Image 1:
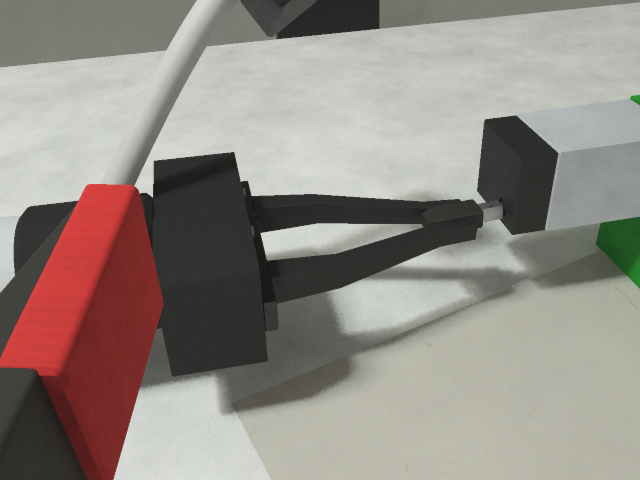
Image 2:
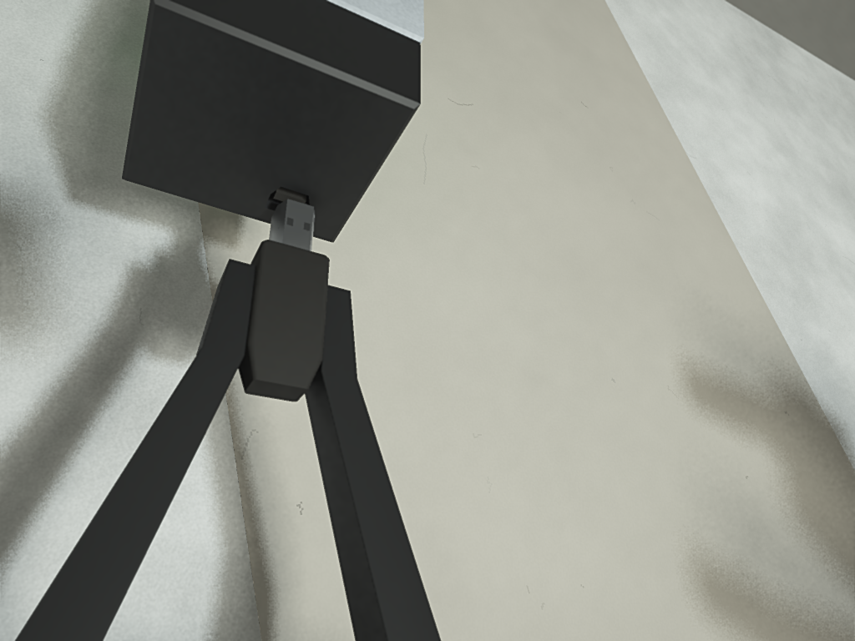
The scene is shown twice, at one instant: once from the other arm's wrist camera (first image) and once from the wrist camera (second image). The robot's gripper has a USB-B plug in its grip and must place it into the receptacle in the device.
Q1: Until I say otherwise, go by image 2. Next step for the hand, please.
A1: Swing the USB-B plug's back end 2° closer to the camera, pivoting on its tip. Shift the USB-B plug 1 mm left. Then guide it straight in.
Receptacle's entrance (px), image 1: (501, 206)
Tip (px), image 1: (499, 208)
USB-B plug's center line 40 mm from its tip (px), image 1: (425, 223)
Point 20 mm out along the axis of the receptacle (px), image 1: (465, 211)
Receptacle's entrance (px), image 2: (289, 202)
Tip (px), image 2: (295, 211)
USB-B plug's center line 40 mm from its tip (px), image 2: (276, 388)
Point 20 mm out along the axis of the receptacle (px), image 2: (278, 280)
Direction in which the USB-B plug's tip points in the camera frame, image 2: [0.00, -0.88, 0.48]
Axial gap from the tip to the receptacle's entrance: 2 mm
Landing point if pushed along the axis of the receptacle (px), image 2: (296, 205)
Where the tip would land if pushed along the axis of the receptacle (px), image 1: (503, 208)
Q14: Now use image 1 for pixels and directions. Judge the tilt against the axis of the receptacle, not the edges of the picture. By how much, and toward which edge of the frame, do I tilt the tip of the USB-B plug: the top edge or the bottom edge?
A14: 3° toward the bottom edge
